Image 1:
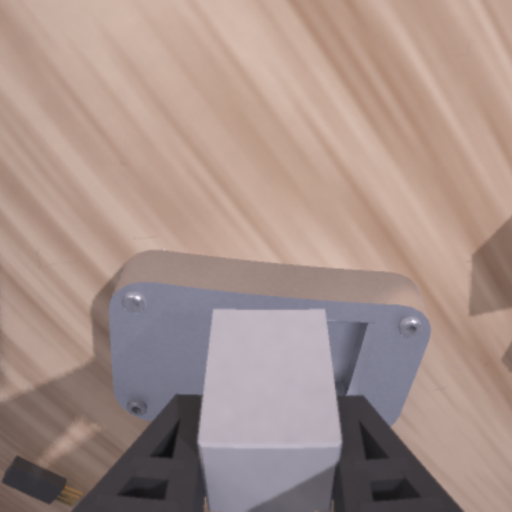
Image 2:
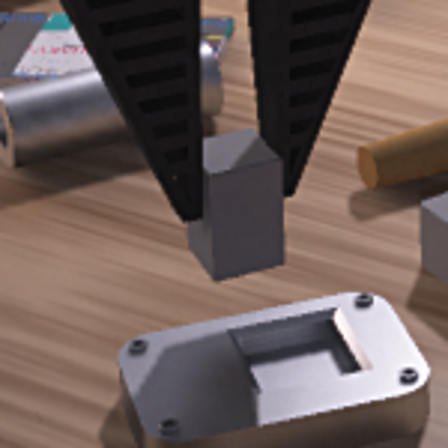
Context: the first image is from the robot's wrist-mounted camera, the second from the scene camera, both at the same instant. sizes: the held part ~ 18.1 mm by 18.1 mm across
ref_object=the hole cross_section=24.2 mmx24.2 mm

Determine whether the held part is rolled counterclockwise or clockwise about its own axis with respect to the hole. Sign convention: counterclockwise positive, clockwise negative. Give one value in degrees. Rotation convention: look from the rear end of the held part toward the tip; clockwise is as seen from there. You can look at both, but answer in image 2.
+7

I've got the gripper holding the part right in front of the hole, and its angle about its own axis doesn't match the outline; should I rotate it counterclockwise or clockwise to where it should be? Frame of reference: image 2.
Rotate it 7° clockwise.

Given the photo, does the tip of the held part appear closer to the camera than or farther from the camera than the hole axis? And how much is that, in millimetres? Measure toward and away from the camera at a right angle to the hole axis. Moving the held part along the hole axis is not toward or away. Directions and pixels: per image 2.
16.9 mm farther

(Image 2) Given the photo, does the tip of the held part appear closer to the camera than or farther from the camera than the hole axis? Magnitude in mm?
16.9 mm farther

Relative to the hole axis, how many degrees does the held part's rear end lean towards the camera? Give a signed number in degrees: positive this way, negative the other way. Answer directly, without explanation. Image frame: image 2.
0

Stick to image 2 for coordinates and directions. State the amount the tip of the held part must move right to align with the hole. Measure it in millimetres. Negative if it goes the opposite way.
+13.8
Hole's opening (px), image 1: (302, 366)
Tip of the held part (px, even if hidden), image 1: (268, 347)
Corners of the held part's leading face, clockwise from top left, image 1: (216, 309), (321, 309), (316, 379), (221, 379)
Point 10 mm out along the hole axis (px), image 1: (304, 400)
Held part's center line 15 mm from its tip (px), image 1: (269, 413)
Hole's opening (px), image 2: (299, 348)
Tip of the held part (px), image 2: (236, 257)
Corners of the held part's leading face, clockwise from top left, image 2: (190, 249), (256, 232), (283, 265), (215, 282)
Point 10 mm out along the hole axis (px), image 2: (297, 311)
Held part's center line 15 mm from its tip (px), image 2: (233, 200)
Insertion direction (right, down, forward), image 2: [0.03, 0.96, 0.28]
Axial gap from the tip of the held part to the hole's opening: 15.2 mm
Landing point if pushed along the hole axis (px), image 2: (239, 313)
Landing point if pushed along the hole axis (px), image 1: (269, 293)
